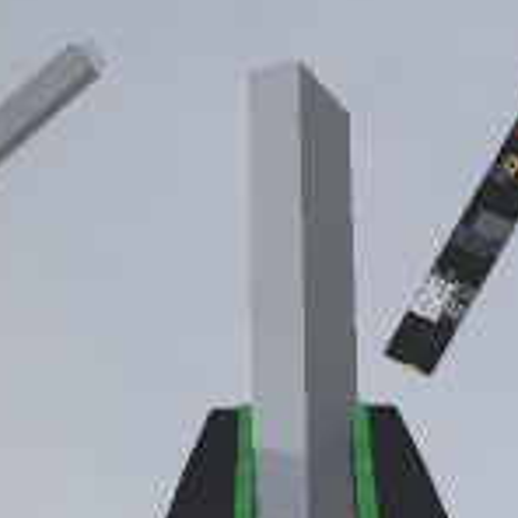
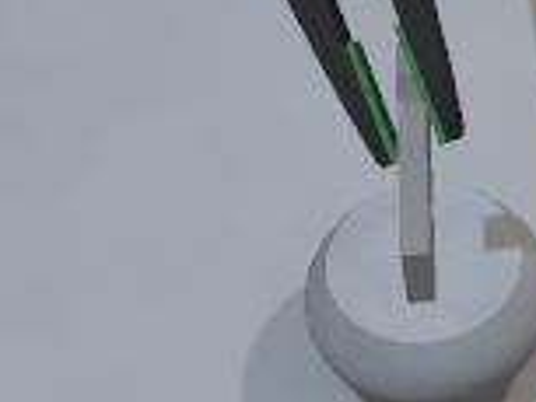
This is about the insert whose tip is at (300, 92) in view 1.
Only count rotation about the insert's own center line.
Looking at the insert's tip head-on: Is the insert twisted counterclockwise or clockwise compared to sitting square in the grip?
clockwise
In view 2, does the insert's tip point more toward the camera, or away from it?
toward
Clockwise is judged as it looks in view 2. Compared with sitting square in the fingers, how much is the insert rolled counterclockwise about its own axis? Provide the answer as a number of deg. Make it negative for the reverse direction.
-23
